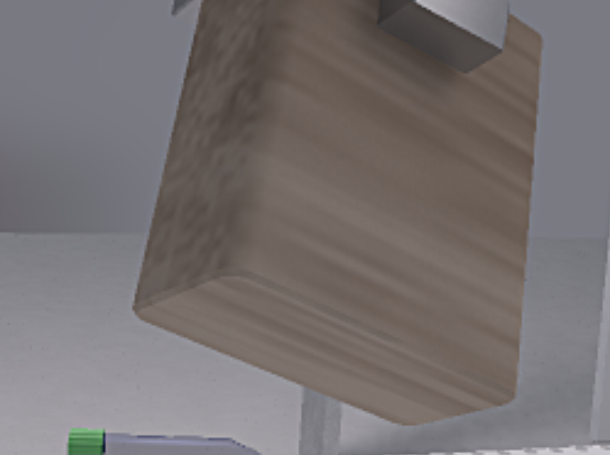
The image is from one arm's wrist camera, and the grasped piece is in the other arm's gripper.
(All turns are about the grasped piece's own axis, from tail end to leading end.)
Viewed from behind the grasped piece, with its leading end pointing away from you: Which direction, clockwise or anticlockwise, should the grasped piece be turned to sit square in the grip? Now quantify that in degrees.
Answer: Clockwise, 4°

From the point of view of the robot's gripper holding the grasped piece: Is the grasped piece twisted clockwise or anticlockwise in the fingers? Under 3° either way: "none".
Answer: Anticlockwise

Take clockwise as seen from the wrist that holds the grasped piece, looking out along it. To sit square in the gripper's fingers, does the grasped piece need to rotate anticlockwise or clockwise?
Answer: Clockwise

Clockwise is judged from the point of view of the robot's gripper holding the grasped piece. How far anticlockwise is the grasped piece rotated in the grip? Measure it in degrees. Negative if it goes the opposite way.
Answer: 4
